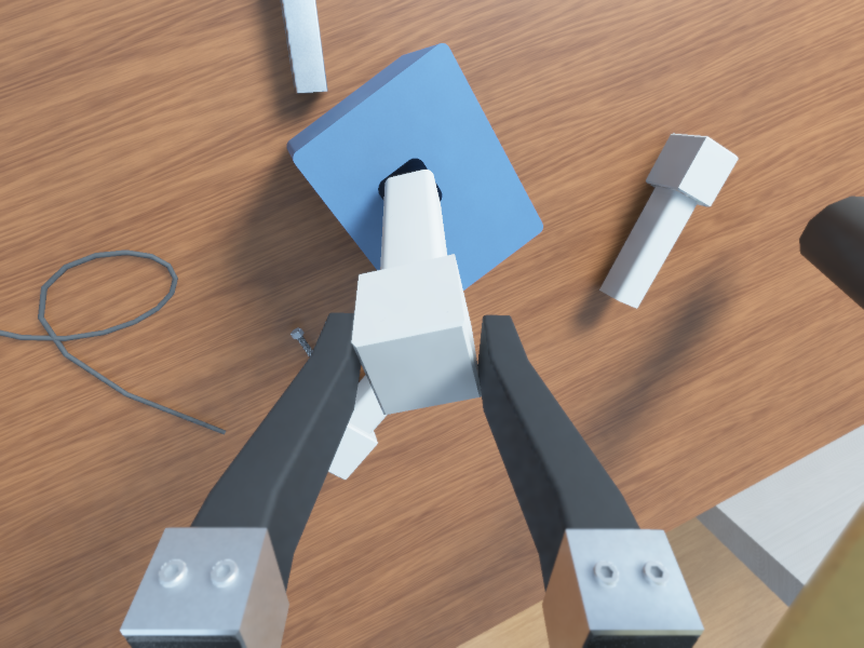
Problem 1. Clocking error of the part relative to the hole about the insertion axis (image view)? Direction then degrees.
CW 18 deg
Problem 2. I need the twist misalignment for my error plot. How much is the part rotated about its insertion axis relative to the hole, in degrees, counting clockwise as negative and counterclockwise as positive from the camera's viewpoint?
-18°
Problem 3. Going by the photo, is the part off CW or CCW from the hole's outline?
It's off 18° CW.
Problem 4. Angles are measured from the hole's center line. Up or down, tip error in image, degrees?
Up 16°
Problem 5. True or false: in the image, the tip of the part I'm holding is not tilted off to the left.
True
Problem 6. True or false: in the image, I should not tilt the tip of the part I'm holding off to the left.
False
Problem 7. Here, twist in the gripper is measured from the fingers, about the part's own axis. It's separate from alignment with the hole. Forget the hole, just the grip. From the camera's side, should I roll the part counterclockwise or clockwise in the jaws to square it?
clockwise
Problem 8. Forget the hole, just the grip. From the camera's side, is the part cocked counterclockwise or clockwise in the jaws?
counterclockwise
